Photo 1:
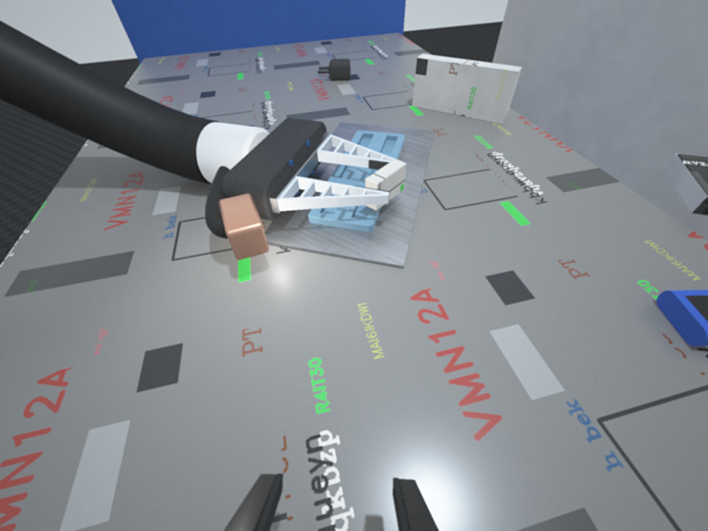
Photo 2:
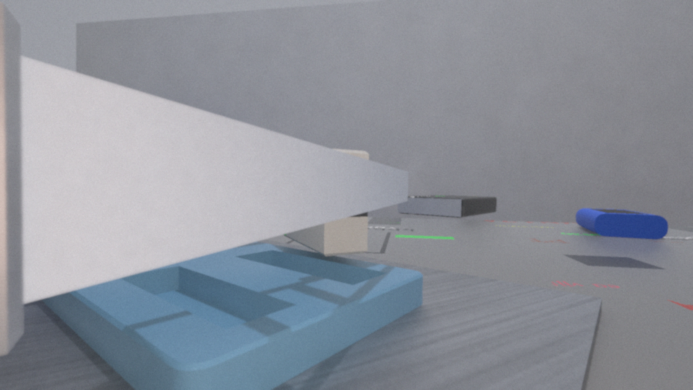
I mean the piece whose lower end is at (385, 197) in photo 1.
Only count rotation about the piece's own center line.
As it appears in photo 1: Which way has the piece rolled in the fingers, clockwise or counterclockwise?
clockwise

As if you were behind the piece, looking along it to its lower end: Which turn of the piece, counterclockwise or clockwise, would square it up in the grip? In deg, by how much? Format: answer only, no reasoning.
23° counterclockwise

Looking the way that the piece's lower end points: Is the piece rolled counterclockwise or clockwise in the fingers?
clockwise

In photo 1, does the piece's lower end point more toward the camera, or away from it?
away
